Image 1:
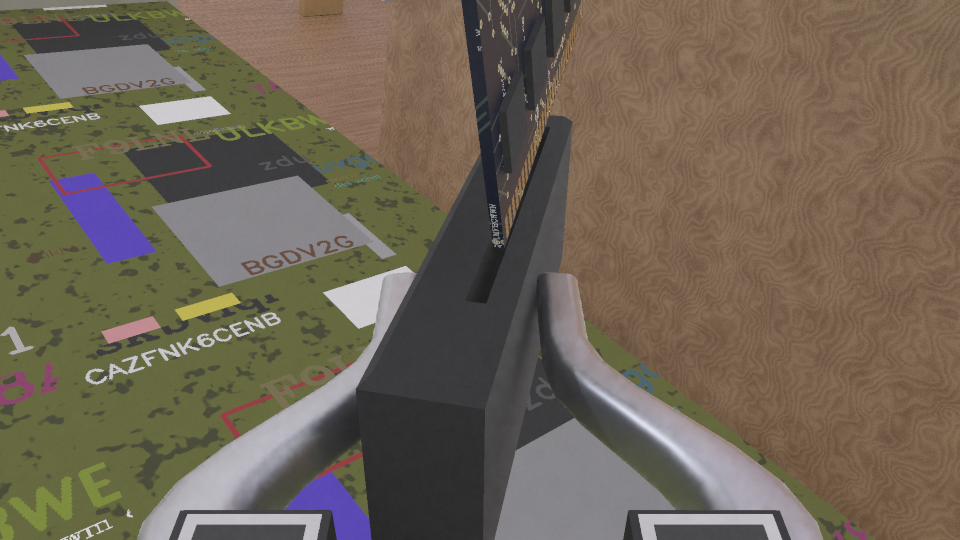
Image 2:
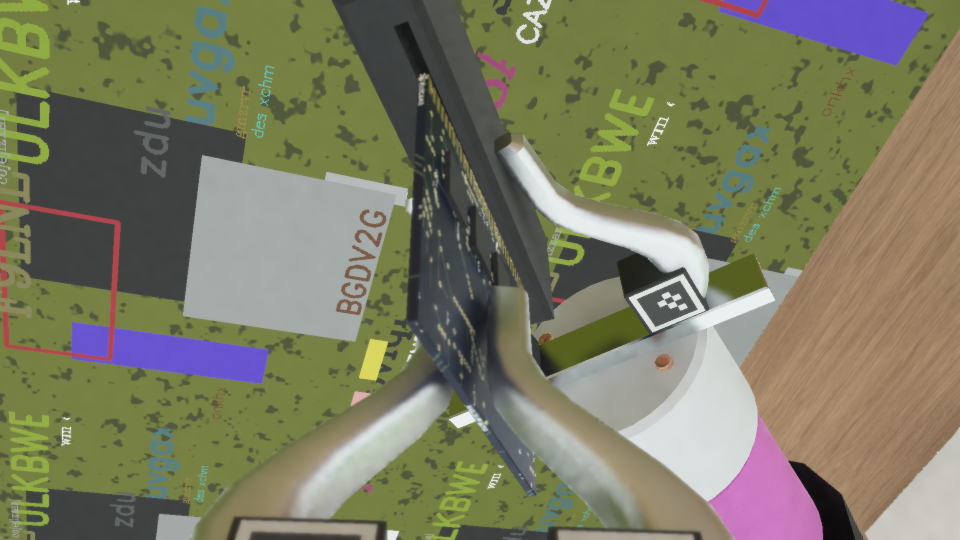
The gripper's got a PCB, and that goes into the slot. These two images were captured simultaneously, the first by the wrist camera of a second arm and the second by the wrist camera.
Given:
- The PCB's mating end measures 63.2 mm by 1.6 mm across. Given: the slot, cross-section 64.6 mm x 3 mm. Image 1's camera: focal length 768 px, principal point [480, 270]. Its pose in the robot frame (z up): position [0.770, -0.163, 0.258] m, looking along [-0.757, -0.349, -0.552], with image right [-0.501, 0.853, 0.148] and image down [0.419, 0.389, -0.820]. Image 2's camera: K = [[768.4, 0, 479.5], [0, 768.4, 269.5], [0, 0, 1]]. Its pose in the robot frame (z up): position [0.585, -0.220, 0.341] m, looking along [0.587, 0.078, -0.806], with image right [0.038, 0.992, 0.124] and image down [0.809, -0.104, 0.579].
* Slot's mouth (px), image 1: [516, 196]
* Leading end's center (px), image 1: [545, 112]
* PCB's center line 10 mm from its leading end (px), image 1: [542, 56]
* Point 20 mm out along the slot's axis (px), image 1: [520, 83]
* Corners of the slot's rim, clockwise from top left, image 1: [536, 126], [550, 127], [486, 303], [465, 300]
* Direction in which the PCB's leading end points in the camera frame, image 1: [0.10, 0.70, 0.71]
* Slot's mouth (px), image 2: [462, 163]
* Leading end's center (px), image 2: [479, 197]
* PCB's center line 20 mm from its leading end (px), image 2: [481, 280]
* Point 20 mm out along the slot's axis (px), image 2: [459, 218]
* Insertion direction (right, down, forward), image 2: [0.01, -0.63, 0.78]
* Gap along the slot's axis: 15.4 mm
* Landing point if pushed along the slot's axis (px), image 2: [480, 157]
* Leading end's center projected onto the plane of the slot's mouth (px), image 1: [540, 198]

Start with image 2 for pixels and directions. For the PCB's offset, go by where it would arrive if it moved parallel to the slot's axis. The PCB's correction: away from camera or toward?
Away from the camera.

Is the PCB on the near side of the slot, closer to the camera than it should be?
Yes

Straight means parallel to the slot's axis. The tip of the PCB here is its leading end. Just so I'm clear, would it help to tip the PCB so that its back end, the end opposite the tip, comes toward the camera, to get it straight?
Yes

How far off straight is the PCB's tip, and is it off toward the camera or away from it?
14°, toward the camera

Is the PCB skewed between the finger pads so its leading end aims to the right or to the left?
Left

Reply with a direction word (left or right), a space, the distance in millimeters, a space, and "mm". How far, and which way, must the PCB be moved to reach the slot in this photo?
left 3.8 mm

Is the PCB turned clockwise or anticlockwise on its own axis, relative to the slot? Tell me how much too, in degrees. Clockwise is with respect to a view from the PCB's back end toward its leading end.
3 deg clockwise

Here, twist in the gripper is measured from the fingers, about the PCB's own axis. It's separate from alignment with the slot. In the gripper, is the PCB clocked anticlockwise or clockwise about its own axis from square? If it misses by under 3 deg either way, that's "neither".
Anticlockwise

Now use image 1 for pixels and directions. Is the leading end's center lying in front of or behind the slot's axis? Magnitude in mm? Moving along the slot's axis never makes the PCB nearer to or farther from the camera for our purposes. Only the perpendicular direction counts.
0.3 mm in front

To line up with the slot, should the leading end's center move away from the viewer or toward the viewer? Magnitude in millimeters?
0.3 mm away
